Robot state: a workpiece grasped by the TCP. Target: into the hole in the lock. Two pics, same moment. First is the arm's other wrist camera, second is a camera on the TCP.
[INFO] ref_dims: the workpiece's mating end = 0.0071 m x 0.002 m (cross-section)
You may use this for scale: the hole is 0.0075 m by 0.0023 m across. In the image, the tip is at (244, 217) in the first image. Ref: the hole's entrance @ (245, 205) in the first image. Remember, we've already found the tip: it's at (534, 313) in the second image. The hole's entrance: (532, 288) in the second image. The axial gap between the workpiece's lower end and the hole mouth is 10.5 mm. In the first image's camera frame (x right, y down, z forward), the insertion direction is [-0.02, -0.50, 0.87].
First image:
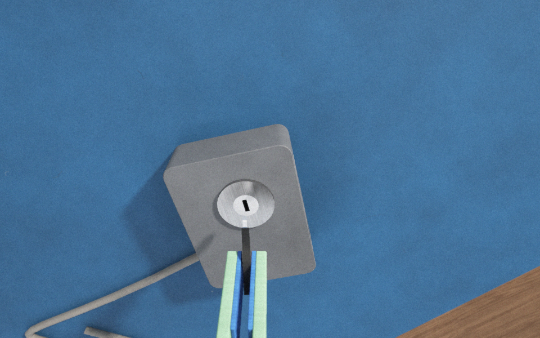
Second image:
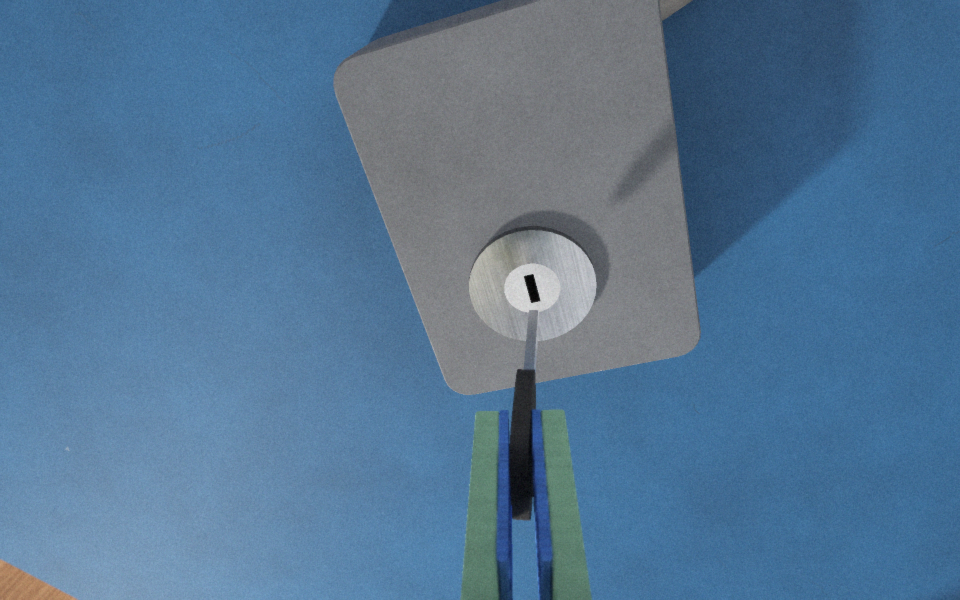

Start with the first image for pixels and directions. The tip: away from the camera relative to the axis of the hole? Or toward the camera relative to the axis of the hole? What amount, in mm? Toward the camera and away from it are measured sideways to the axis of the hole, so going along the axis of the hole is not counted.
0.4 mm toward
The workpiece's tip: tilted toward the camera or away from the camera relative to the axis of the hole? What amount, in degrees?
10° away
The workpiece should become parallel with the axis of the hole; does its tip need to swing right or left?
right
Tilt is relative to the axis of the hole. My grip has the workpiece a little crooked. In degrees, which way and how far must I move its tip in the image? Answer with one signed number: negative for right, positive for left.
-3°
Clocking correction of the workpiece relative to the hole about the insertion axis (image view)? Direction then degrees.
CCW 13 deg
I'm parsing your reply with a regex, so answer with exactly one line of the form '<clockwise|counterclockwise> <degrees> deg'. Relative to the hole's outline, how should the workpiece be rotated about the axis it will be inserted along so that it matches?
counterclockwise 13 deg
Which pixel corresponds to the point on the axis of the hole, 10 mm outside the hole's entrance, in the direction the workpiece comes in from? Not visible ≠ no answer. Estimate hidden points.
(245, 217)
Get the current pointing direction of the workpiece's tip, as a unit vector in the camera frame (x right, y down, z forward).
[-0.09, -0.35, 0.93]
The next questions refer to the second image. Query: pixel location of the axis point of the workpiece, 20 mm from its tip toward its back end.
(529, 380)
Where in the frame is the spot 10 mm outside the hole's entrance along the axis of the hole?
(532, 310)
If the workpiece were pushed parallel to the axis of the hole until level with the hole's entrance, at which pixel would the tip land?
(533, 290)
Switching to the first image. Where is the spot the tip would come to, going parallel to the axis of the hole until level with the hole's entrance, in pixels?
(245, 204)
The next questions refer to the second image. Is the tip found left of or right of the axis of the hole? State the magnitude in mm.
0.3 mm right
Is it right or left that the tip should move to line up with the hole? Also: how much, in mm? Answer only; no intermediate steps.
0.3 mm left
